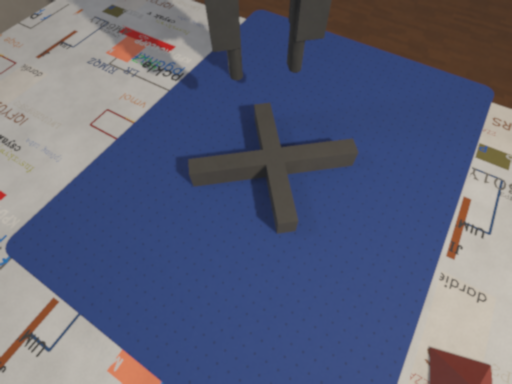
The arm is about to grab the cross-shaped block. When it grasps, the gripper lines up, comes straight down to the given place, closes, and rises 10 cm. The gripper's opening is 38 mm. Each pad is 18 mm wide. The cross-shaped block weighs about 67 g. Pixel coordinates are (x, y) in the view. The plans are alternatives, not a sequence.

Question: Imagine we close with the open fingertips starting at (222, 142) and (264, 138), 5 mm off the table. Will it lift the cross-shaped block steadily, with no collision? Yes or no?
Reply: No

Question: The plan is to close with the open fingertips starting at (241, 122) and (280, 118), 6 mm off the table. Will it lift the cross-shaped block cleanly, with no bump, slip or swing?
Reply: Yes.

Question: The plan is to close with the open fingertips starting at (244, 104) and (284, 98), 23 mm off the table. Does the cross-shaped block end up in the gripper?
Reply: No

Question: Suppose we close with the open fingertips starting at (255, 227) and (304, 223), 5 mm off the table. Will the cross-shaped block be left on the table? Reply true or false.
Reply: false

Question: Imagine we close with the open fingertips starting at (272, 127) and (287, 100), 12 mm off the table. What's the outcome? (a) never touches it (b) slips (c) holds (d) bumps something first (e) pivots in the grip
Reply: d

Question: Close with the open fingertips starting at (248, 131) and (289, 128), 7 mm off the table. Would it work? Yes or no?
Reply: Yes
